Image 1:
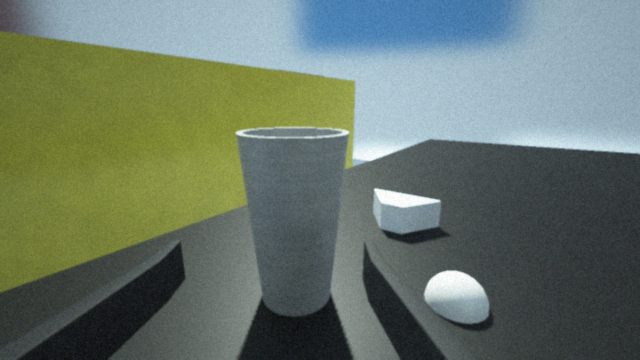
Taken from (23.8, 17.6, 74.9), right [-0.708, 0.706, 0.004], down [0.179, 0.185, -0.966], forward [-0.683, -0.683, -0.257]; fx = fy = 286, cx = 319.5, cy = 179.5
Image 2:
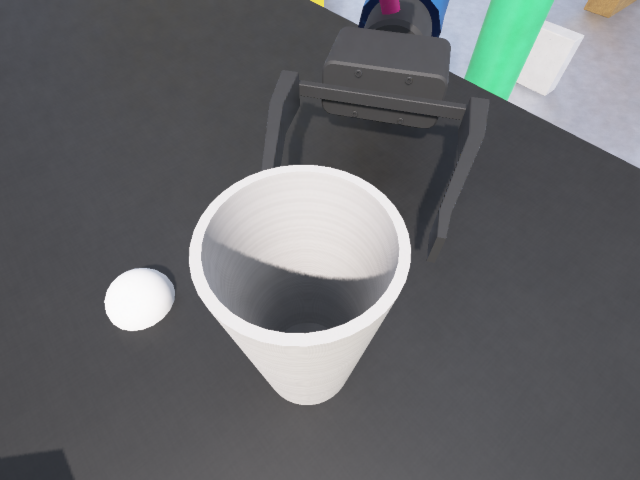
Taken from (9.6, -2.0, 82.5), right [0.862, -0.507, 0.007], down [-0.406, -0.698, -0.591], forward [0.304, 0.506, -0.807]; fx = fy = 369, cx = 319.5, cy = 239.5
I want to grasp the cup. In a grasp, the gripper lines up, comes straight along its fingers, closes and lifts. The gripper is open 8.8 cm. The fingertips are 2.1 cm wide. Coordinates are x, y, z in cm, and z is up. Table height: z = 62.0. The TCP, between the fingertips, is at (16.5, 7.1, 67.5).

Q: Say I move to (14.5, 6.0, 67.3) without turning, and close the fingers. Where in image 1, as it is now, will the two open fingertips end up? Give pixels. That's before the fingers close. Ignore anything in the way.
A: (212, 244) and (368, 244)

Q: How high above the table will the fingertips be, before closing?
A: 5.3 cm

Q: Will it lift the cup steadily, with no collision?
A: No.

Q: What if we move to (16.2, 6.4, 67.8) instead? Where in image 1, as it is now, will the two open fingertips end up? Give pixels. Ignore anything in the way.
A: (183, 248) and (355, 248)

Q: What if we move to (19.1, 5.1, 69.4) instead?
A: (102, 227) and (294, 227)
